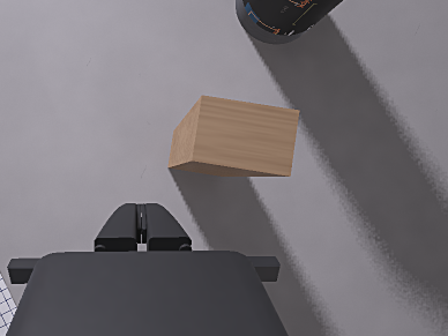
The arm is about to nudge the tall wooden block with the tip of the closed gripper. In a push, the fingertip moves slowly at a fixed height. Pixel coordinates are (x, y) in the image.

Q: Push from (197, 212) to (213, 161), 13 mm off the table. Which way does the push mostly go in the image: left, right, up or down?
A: up

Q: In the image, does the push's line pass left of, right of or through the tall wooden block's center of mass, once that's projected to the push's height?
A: Right of it

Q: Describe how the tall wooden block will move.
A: It slides, and turns counterclockwise by about 15° (seen from above).
